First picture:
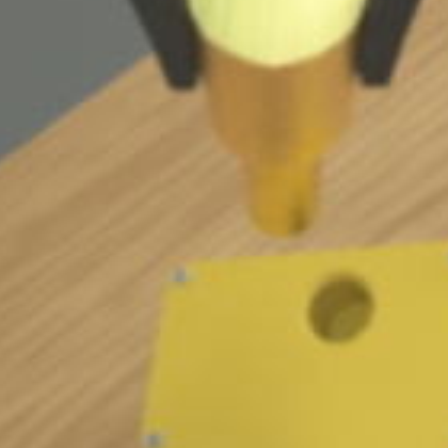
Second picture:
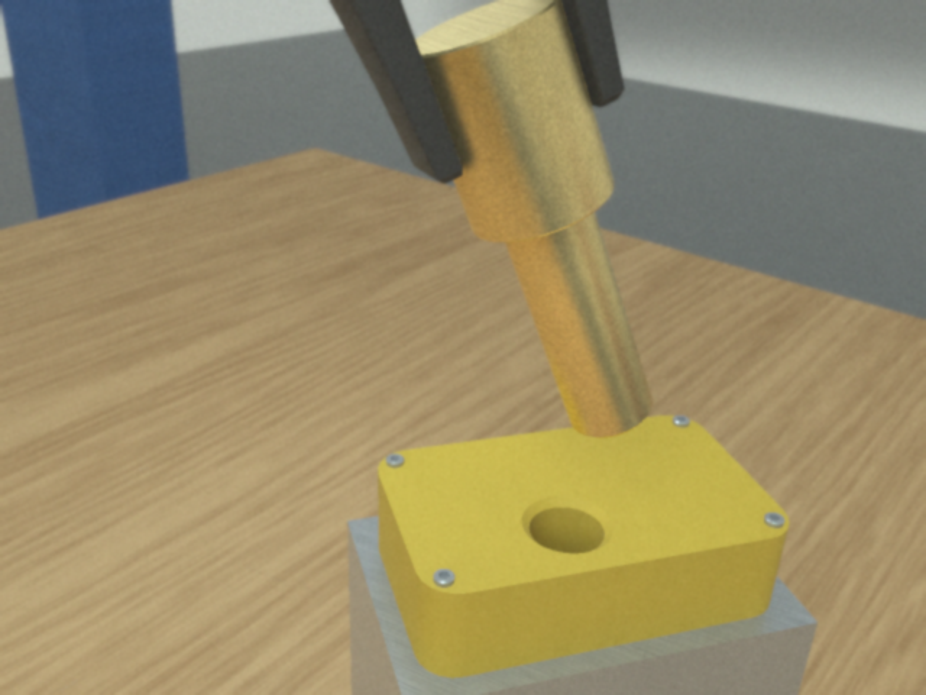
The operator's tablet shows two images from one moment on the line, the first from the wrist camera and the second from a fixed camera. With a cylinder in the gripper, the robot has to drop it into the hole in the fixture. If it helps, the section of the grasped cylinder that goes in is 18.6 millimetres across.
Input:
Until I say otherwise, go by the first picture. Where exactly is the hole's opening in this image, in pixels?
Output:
[336, 308]
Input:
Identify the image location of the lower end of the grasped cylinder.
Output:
[283, 205]
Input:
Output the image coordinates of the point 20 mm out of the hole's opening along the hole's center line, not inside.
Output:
[312, 281]
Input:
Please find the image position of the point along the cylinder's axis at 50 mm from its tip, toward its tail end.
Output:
[280, 107]
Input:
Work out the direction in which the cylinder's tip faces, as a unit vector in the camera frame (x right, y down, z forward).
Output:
[0.01, 0.49, 0.87]
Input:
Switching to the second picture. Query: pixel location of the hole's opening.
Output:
[567, 523]
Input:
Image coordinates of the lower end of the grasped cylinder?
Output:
[612, 414]
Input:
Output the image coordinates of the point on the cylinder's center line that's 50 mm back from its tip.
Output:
[545, 214]
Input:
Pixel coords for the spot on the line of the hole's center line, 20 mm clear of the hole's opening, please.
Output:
[574, 456]
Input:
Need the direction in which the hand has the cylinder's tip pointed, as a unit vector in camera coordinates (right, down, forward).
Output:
[0.34, 0.82, 0.47]
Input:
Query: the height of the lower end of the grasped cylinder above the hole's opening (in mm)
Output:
39 mm
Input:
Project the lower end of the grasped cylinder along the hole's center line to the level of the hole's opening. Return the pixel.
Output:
[594, 555]
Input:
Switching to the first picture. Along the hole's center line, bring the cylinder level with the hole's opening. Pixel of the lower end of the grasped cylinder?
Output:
[333, 265]
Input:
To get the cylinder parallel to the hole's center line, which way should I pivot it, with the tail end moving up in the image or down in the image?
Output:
up
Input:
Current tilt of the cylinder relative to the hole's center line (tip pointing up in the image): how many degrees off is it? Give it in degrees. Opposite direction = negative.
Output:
+6
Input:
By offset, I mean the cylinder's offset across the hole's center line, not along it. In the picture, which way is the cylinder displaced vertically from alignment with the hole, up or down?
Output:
Up
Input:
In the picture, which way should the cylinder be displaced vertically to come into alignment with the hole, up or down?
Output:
Down
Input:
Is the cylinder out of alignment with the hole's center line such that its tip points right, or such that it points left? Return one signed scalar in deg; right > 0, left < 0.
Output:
-21
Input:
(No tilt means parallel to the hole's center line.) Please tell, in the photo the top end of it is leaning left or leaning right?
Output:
right
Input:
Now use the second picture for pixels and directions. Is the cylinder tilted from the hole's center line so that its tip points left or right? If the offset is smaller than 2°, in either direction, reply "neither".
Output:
right
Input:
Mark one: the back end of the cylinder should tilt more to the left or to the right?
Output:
right
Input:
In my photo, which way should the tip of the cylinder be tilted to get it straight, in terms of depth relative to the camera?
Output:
Toward the camera
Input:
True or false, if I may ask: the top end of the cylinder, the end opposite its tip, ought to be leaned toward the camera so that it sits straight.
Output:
False
